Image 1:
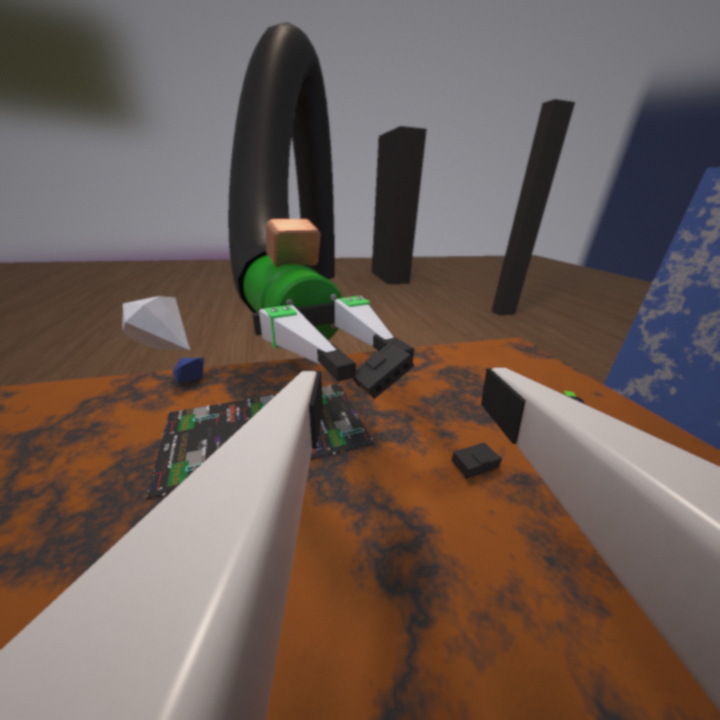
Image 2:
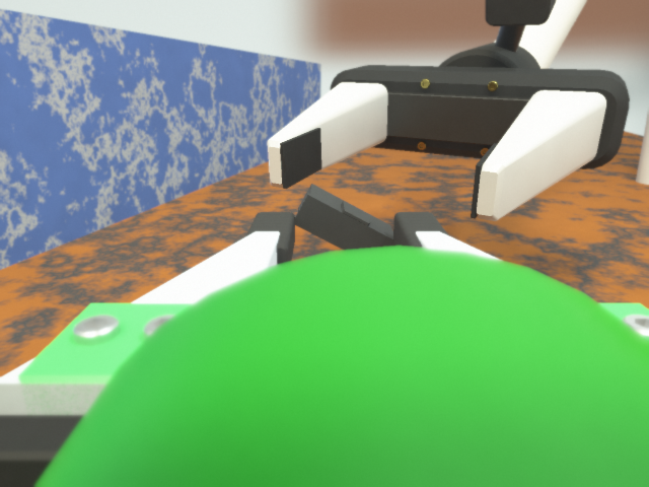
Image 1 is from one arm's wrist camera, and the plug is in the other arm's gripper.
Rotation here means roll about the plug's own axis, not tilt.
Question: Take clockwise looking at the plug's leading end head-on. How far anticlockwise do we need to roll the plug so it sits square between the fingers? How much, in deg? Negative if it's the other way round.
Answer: -29

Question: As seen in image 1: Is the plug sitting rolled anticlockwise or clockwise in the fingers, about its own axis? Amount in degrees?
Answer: Anticlockwise, 29°

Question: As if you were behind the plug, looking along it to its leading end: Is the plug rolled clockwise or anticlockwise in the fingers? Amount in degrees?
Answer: Clockwise, 29°

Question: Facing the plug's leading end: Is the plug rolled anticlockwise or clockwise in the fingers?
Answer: Anticlockwise
